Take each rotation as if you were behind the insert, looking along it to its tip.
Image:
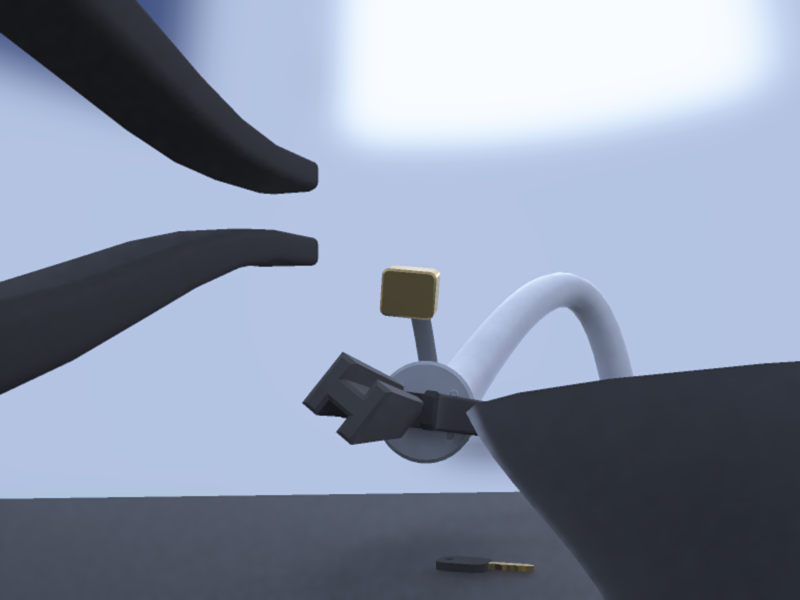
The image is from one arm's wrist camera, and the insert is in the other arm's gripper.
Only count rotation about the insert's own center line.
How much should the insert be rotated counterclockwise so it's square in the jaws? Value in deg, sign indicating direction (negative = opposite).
-31

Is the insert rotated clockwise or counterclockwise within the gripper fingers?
counterclockwise
